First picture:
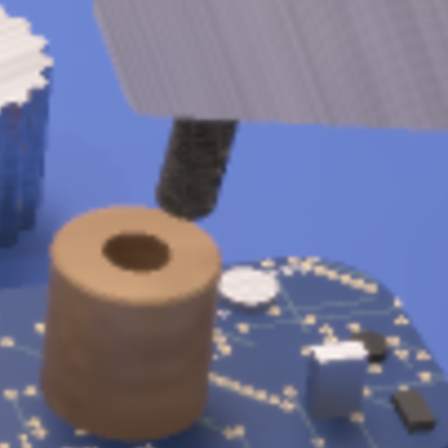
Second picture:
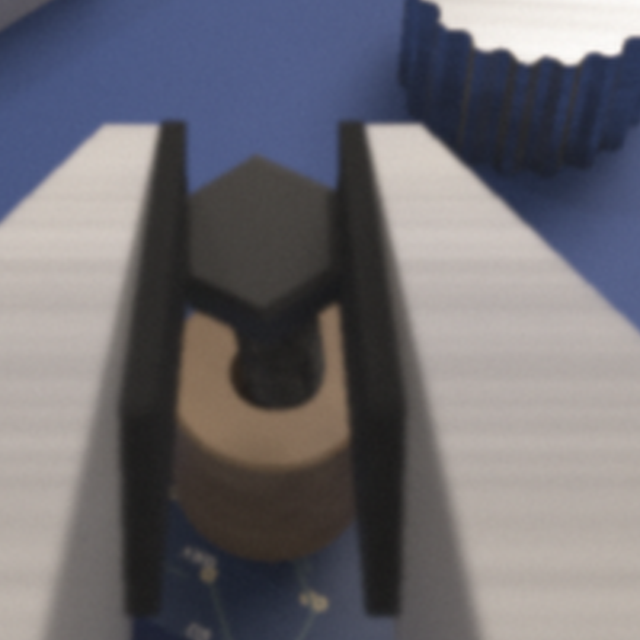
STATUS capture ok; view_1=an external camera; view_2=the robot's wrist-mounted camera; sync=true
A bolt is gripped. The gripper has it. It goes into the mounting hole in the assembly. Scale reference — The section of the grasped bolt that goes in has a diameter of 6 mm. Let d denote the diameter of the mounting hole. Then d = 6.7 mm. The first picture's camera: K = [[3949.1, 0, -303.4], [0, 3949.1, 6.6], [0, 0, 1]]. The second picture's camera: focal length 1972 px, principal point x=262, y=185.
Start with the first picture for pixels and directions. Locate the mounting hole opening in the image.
x=137, y=252
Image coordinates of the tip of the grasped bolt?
x=185, y=200
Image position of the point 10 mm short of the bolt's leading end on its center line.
x=205, y=125
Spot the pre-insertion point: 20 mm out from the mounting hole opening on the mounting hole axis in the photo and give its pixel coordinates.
x=154, y=76
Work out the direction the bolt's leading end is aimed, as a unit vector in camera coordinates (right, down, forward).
[-0.10, 0.73, 0.68]
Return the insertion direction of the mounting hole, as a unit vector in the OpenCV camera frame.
[-0.02, 0.85, 0.53]
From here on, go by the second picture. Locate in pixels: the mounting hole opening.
x=272, y=372
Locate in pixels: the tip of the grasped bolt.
x=285, y=372
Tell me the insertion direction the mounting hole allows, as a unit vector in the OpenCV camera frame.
[0.00, 0.57, 0.82]
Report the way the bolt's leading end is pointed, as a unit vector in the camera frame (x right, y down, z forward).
[0.07, 0.39, 0.92]
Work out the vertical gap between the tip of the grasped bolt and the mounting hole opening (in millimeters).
8.1 mm
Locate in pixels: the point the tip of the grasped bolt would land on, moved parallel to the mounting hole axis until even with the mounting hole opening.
x=284, y=425
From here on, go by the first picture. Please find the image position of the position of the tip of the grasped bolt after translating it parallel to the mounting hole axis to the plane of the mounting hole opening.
x=177, y=270
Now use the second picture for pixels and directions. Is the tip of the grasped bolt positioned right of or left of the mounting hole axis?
right
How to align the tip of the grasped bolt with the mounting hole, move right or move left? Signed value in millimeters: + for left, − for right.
1.0
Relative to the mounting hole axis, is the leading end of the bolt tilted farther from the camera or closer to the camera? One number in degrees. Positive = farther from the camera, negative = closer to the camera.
12
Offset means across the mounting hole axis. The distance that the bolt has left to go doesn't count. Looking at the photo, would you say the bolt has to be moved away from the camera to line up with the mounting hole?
Yes
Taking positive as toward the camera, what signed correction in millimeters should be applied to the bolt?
-4.5 mm
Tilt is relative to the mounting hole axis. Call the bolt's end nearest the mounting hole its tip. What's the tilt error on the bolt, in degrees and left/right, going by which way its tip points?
4° right
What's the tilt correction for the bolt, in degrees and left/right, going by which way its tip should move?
4° left
